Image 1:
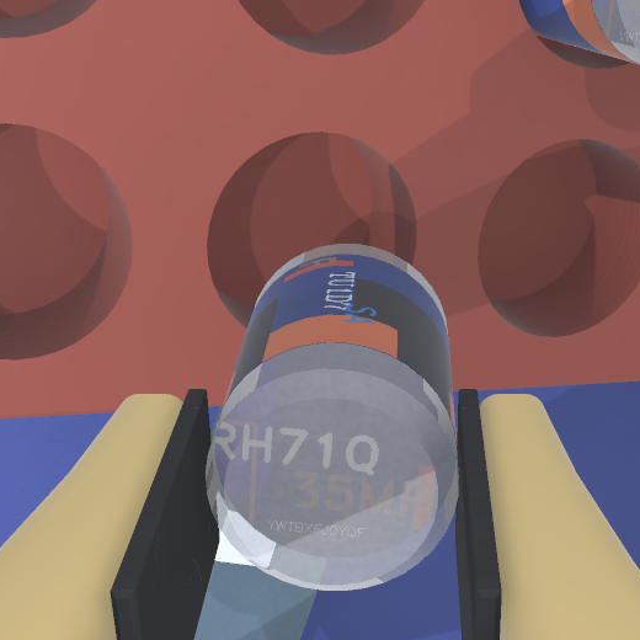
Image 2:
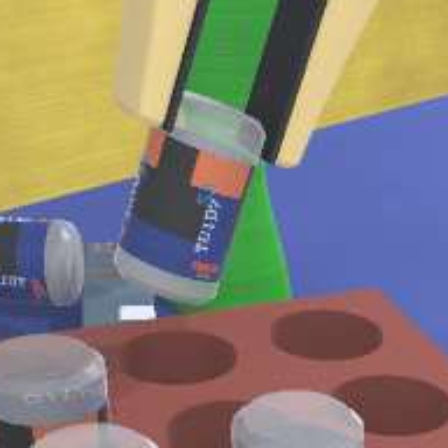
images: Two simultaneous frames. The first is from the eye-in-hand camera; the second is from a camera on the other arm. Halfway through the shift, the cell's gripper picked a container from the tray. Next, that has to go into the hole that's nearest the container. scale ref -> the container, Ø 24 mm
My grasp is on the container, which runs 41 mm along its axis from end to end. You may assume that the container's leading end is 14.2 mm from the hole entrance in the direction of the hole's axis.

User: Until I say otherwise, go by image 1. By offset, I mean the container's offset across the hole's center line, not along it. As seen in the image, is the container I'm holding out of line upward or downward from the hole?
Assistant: downward
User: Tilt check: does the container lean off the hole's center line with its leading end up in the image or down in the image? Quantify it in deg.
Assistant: up, 1°
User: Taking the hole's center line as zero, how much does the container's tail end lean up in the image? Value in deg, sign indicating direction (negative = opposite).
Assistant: -1
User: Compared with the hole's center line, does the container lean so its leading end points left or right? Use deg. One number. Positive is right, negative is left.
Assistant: +22
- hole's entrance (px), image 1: (315, 243)
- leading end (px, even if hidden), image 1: (349, 333)
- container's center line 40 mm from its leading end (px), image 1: (331, 491)
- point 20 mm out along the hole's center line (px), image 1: (367, 290)
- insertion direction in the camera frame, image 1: [-0.37, -0.43, 0.83]
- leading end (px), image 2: (162, 286)
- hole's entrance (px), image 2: (176, 356)
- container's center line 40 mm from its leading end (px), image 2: (214, 109)
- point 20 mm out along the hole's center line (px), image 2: (172, 273)
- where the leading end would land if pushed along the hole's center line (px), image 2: (166, 343)
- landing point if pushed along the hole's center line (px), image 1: (314, 297)
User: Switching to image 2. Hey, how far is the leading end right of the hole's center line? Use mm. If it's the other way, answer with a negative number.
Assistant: -2.4
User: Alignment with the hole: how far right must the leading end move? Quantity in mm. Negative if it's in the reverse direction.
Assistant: +2.4
